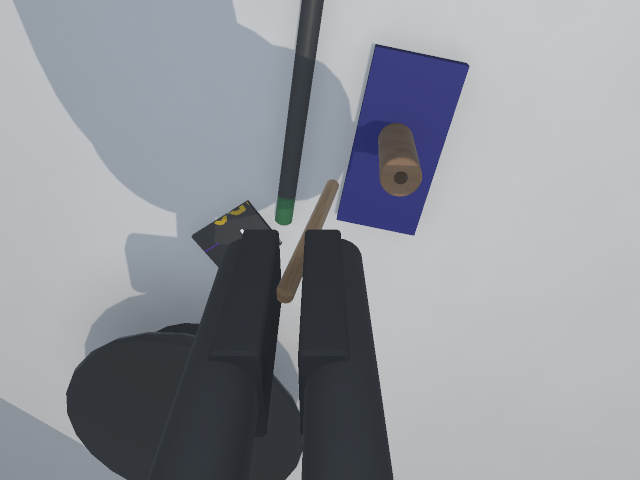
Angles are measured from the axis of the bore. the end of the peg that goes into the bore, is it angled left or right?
right
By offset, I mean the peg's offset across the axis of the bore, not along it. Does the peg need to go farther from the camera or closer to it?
Closer to the camera, by 2.0 mm.
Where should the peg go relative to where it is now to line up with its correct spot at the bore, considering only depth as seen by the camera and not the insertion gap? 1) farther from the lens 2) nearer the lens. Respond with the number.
2
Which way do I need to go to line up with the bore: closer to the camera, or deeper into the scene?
Closer to the camera.
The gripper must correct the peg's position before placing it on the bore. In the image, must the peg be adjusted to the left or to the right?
To the right
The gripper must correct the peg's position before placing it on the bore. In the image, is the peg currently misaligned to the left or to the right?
To the left
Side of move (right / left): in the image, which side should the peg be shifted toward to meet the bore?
Right
